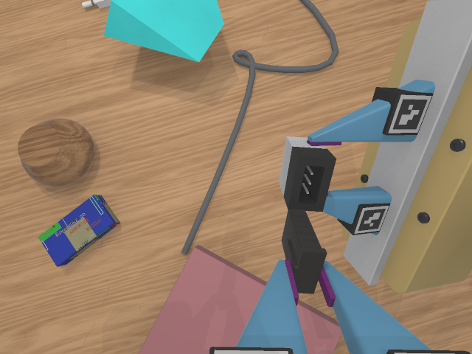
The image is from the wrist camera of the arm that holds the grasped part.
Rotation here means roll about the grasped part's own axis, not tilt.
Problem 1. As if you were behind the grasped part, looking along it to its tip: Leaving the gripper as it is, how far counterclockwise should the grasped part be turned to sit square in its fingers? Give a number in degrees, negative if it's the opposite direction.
4

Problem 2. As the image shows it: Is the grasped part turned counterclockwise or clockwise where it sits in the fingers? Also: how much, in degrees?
clockwise, 4°

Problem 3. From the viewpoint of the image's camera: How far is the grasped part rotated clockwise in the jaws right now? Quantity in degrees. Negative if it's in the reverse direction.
4
